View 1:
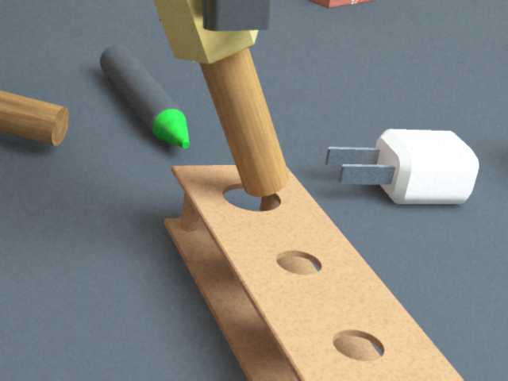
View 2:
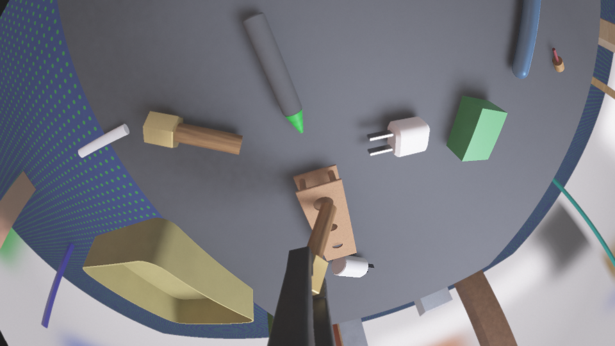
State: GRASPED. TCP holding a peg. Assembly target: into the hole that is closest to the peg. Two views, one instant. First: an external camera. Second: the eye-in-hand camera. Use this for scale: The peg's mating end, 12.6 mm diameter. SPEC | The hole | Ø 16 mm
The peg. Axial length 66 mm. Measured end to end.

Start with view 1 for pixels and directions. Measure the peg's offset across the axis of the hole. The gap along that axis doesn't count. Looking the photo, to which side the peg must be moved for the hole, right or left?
Left
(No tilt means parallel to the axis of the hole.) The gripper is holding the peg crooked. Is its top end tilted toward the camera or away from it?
toward
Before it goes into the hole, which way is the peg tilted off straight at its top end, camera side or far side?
Camera side
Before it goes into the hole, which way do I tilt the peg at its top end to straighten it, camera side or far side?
Far side
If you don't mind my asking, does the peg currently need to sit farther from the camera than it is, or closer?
closer
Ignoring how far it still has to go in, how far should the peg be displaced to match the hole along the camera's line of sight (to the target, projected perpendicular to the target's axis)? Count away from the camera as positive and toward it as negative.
-1 mm
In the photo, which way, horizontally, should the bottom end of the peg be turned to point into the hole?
Left
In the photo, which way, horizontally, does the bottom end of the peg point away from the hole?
Right
